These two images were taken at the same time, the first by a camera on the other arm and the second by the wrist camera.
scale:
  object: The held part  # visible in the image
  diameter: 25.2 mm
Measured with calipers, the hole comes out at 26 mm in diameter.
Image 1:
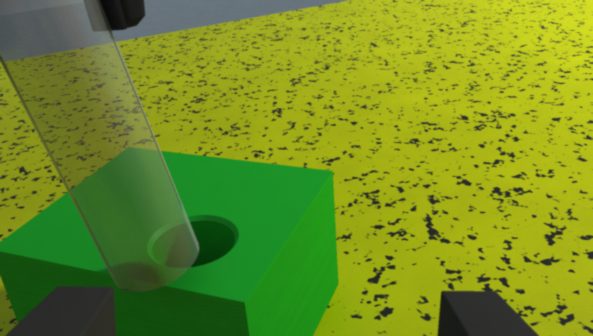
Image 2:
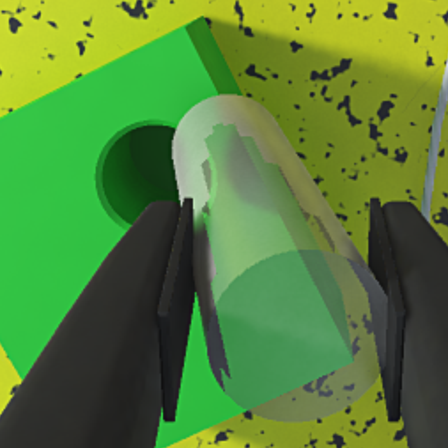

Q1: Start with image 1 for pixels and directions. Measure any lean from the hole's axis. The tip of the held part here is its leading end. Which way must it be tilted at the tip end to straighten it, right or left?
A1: left

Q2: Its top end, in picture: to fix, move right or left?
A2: right

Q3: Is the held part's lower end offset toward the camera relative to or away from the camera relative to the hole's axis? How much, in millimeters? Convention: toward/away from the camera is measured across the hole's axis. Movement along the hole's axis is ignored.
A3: Toward, 15 mm
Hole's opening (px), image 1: (193,239)
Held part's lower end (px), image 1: (157,263)
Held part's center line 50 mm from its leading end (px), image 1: (85,107)
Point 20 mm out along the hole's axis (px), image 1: (183,184)
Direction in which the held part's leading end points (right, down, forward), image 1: [0.23, 0.84, 0.50]
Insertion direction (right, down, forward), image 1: [0.07, 0.88, 0.47]
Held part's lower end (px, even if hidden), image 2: (227,147)
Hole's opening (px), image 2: (156,180)
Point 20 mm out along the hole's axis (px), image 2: (144,200)
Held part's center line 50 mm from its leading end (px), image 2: (255,219)
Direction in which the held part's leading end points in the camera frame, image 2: [-0.15, -0.30, 0.94]
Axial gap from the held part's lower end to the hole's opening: 5 mm
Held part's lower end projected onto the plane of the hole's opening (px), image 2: (228,144)
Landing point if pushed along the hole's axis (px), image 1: (160,276)
